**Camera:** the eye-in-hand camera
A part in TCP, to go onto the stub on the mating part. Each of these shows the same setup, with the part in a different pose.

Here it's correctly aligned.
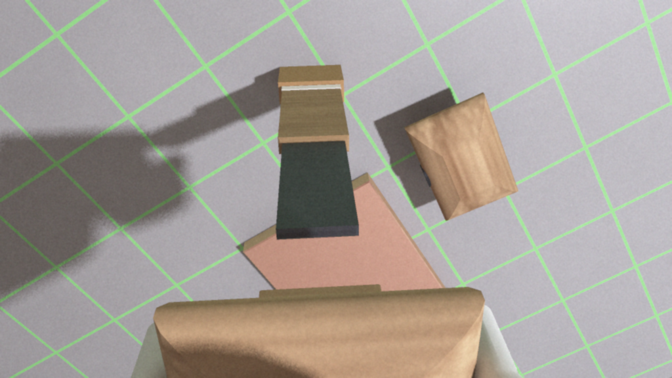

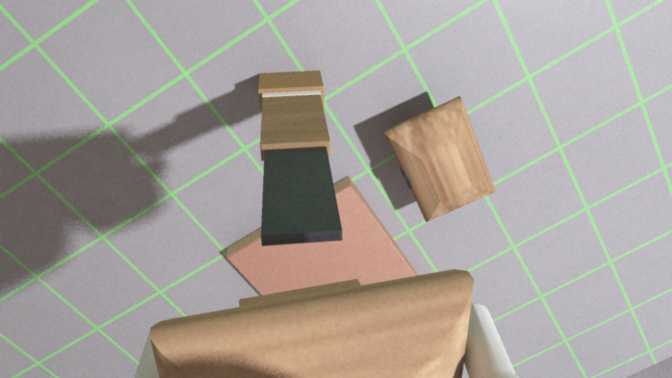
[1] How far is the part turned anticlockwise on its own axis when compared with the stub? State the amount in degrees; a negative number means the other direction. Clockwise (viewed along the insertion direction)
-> 0
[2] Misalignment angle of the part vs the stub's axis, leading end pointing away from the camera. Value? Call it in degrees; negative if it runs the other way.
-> 0
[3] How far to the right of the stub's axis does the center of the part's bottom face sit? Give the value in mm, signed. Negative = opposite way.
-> -1.3
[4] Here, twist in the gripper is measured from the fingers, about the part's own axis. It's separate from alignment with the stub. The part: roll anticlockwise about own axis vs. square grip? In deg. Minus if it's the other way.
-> 0
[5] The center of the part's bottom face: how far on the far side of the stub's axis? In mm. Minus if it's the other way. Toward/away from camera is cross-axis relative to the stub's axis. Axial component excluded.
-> -2.8

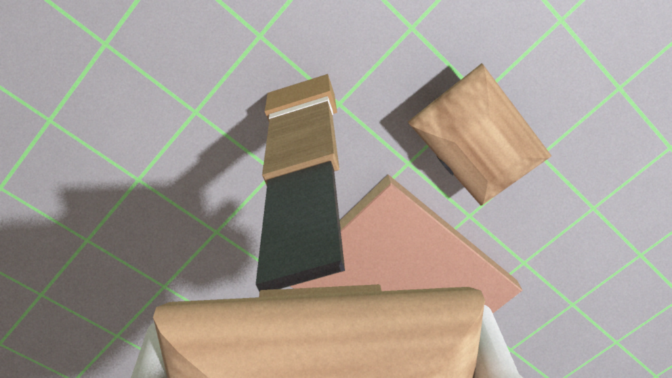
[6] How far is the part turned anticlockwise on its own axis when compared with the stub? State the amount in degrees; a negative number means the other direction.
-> -16
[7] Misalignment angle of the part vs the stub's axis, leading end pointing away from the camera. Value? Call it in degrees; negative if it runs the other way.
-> 0
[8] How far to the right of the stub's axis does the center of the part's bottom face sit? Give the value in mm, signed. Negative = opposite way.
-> 4.3
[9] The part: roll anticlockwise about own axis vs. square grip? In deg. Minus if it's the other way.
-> 0
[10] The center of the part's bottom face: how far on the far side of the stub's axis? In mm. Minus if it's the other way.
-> -3.0

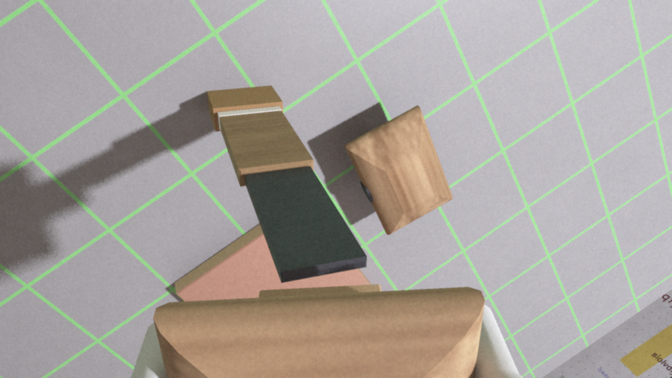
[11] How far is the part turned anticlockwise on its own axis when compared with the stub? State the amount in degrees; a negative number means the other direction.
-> 2
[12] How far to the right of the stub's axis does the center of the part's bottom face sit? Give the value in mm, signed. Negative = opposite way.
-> -3.6
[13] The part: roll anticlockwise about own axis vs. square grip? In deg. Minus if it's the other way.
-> 0
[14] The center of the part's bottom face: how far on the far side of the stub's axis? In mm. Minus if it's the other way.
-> -3.2

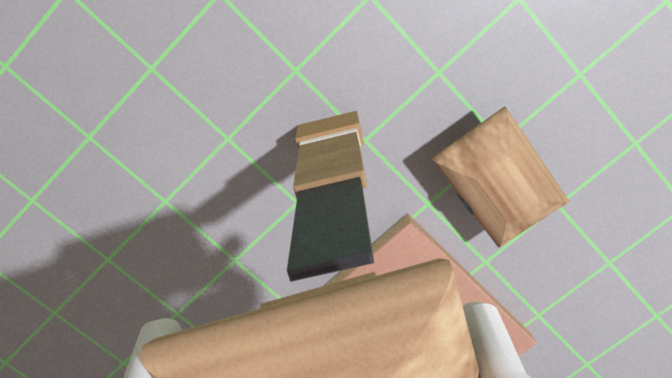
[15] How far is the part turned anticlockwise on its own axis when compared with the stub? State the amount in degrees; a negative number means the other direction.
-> 4
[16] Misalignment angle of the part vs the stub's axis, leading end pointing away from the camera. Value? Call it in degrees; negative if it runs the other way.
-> -8
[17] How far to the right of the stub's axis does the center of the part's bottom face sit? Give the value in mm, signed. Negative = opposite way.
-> -1.7
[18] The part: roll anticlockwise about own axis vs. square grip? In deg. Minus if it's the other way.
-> 16
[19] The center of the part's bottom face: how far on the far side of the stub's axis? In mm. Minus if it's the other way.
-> -1.1

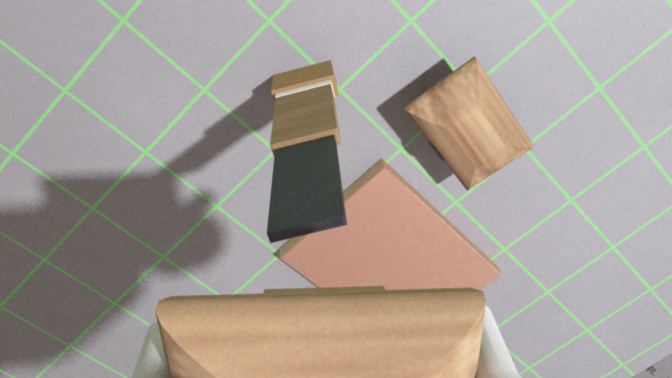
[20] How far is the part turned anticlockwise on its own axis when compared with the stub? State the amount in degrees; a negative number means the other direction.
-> -13
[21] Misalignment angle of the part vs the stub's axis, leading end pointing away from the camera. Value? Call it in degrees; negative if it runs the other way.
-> 1
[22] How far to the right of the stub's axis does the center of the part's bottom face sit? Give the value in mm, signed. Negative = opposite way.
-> 3.5
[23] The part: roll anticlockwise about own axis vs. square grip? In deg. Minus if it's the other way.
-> 0
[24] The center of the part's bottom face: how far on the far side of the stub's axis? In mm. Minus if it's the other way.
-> -1.8

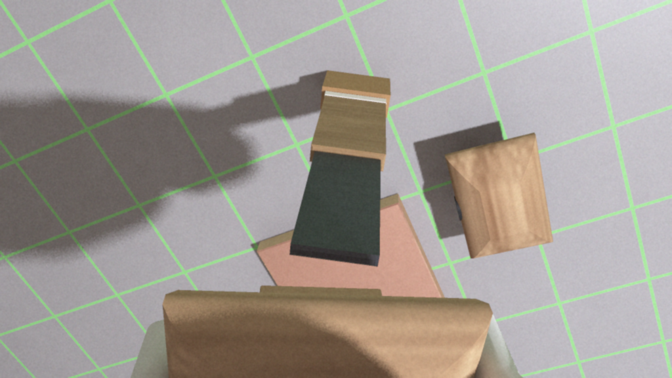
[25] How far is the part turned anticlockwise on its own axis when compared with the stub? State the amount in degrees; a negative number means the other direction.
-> 2
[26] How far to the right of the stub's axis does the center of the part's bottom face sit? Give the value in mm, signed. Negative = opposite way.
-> -1.6
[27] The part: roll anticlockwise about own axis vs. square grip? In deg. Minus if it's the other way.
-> -6
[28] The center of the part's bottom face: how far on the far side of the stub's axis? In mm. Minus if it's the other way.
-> 1.7

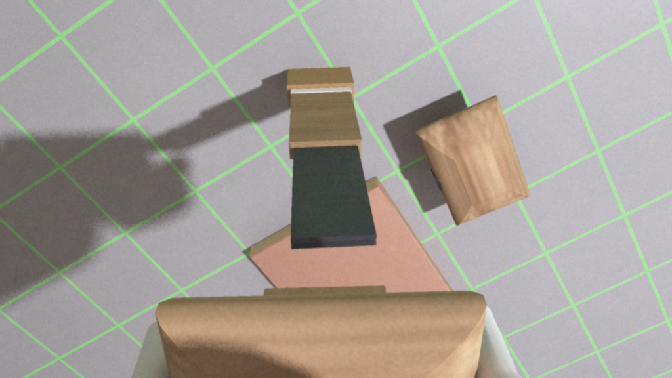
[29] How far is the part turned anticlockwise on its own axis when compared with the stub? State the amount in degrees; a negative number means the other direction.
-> 0
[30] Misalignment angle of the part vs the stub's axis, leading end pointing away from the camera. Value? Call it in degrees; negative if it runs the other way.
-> 0
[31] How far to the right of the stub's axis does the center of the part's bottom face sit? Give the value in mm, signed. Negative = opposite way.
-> -2.8
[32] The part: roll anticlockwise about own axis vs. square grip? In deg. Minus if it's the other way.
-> 0
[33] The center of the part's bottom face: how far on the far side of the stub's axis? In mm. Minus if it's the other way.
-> 0.4
